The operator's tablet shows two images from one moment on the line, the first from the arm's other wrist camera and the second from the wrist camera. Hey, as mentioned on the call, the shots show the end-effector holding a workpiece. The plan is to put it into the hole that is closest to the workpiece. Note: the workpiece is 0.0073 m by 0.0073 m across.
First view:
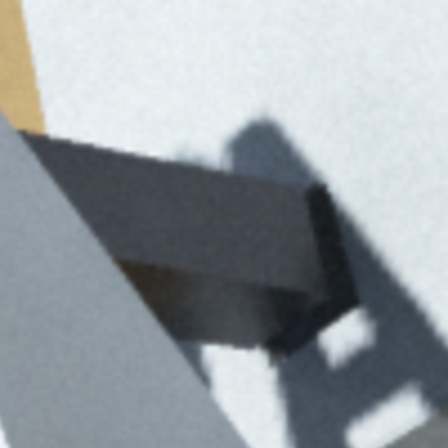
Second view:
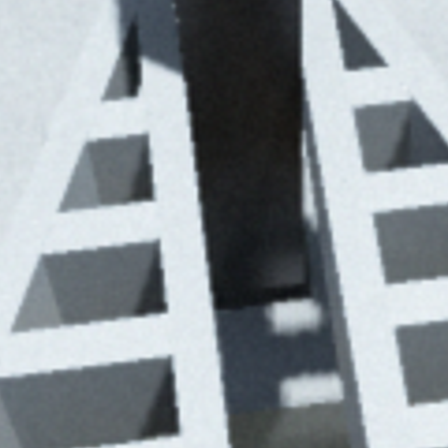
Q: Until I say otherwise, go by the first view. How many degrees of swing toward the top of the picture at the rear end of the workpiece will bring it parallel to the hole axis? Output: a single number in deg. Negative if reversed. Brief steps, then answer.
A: Tip at (279, 270)
10 mm back along its center line: (146, 246)
If it were straight, that would be at (146, 245)
The difference has a component of 0.3 px toward the bottom of the picture
At about 17.29 px/mm, that's 0.3 / 17.29 = 0.0 mm
Its rear end leans asin(0.0 / 10) = 0° that way
Final answer: 0
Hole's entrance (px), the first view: (295, 274)
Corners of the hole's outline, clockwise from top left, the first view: (238, 246), (324, 181), (356, 304), (266, 367)
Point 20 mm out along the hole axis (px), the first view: (20, 225)
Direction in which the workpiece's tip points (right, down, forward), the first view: [0.86, 0.16, 0.49]
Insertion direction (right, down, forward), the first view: [0.86, 0.16, 0.48]
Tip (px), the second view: (251, 246)
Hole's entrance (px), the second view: (251, 254)
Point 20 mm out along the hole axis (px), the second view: (243, 137)
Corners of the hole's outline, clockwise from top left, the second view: (192, 213), (297, 199), (312, 296), (204, 310)
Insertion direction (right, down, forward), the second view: [0.03, 0.50, 0.86]
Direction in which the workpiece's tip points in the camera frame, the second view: [0.03, 0.50, 0.86]
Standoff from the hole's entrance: 1.2 mm
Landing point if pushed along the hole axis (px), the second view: (251, 253)
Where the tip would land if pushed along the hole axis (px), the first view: (294, 272)
